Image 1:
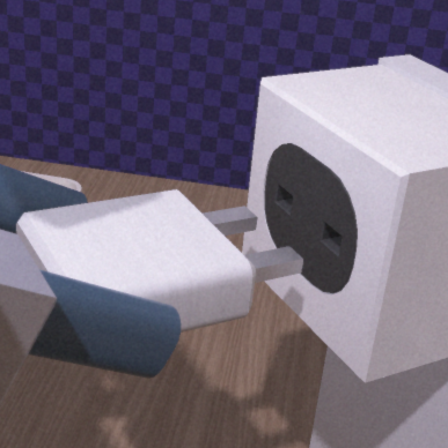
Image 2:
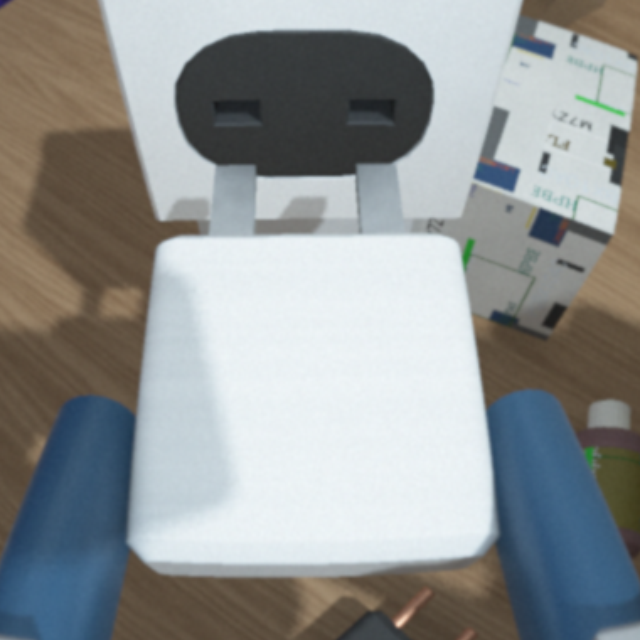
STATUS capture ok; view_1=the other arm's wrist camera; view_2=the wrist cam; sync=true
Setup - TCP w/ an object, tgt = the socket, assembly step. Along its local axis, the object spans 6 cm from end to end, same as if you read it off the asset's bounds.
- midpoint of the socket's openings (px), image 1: (306, 218)
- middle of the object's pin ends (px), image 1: (273, 237)
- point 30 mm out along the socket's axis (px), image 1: (201, 238)
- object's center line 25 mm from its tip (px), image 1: (184, 254)
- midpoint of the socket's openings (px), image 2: (304, 112)
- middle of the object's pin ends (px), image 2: (305, 170)
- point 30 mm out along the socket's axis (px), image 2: (307, 267)
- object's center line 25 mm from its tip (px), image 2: (308, 307)
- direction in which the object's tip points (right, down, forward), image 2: [-0.01, -0.83, 0.56]
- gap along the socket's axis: 9.3 mm
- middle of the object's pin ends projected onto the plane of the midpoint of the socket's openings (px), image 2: (305, 128)
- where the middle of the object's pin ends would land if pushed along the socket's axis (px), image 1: (304, 231)

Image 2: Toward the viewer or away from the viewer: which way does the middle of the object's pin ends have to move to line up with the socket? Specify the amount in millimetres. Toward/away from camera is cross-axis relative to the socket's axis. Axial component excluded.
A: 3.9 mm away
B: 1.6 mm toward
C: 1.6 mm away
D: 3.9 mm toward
D

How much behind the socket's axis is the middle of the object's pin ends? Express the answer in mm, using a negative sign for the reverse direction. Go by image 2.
3.9

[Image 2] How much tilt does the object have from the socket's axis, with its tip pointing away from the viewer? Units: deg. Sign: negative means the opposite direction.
0.8

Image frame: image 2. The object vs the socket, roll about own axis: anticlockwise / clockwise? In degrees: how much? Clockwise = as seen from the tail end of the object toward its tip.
0.0 deg
